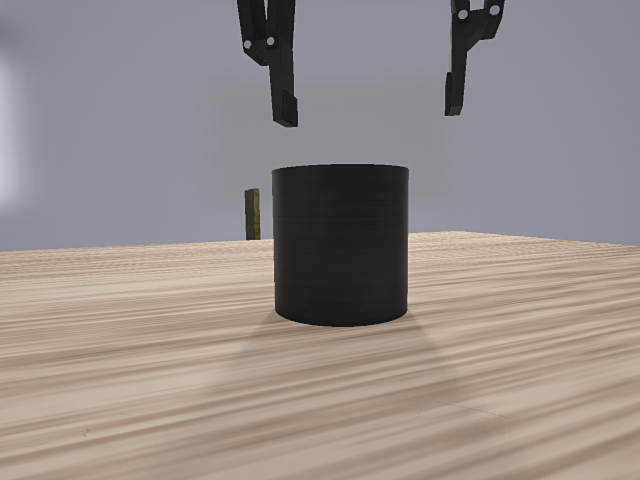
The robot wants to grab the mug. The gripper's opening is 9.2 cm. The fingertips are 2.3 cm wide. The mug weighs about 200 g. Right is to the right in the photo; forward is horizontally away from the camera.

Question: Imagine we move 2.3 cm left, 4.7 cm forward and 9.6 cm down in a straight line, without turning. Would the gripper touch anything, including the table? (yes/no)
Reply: no
